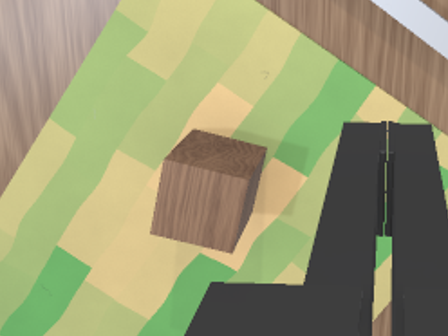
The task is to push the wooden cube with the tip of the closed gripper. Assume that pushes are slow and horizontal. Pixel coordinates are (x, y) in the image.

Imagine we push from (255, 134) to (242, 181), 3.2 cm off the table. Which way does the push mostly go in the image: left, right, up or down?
down

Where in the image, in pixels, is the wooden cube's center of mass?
(211, 188)

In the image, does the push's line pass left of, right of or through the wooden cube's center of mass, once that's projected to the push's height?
Right of it

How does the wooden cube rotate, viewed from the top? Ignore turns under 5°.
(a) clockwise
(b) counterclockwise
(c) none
a
